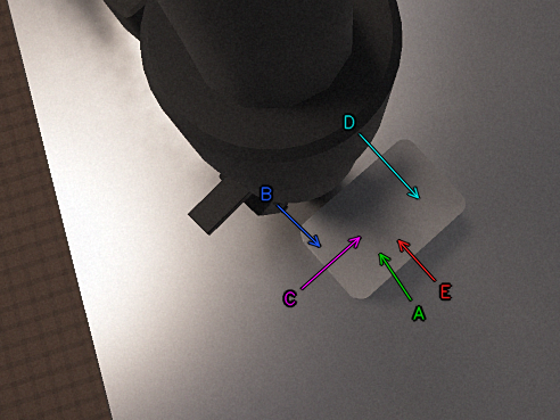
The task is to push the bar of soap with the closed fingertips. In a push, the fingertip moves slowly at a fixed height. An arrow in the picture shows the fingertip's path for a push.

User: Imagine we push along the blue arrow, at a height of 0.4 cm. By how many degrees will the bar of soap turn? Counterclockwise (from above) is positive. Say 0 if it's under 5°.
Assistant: 23
